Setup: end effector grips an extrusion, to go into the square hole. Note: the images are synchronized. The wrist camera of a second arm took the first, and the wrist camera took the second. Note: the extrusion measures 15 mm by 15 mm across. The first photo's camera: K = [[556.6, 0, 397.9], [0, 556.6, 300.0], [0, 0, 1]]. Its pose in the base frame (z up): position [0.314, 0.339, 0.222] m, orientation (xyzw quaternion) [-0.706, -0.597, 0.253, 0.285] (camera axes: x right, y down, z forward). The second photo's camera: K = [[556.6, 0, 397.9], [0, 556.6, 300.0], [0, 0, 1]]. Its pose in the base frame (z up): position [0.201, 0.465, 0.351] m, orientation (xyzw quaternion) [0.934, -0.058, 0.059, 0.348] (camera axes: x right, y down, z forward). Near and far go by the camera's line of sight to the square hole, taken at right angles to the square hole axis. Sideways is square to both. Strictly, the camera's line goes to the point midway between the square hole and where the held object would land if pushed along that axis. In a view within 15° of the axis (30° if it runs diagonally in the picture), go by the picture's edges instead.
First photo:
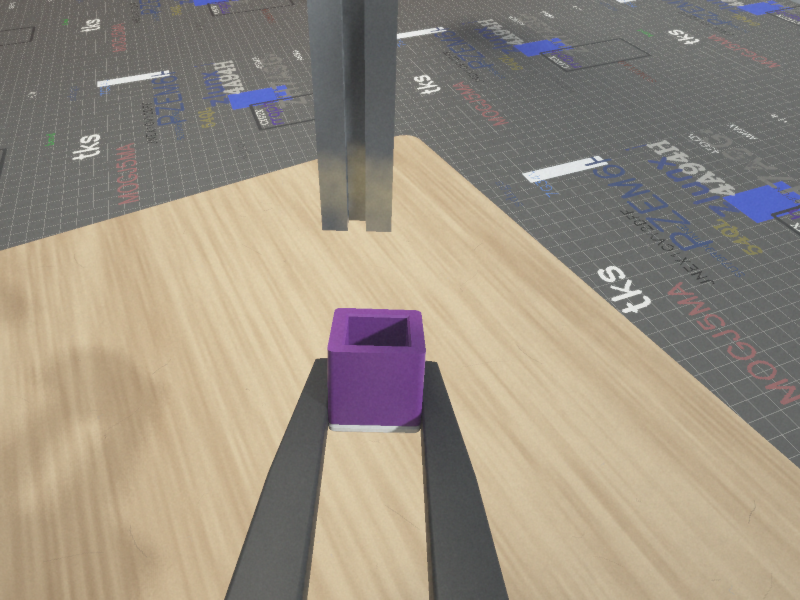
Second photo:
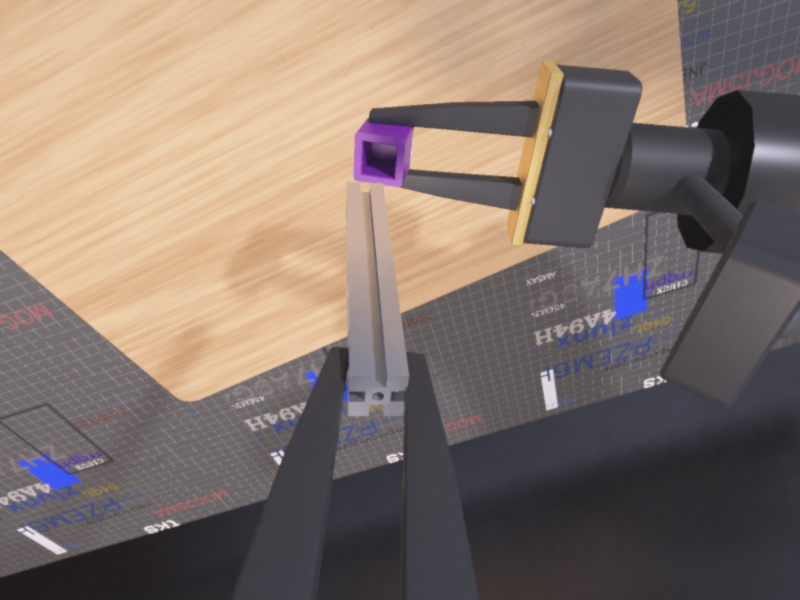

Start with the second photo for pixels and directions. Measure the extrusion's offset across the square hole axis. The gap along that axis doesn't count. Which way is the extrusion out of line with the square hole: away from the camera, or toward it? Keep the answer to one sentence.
It is out of line away from the camera.
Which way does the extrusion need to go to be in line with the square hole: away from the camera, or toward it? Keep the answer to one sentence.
It needs to go toward the camera.
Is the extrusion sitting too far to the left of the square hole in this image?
No
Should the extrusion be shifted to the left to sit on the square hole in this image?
Yes
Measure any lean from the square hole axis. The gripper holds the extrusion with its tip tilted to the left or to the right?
The tip is tilted to the left.
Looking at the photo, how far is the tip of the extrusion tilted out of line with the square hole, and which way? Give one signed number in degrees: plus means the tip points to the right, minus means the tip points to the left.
-15°
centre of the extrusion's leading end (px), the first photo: (358, 212)
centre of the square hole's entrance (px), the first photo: (377, 329)
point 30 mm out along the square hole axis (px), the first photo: (380, 214)
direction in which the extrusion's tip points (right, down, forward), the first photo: [-0.03, 0.75, 0.66]
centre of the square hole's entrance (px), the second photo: (378, 160)
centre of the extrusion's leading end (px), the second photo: (364, 198)
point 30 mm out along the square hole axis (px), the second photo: (362, 187)
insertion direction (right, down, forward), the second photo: [0.19, -0.57, 0.80]
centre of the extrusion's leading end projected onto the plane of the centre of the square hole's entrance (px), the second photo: (379, 171)
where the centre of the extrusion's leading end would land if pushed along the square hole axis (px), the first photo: (357, 330)
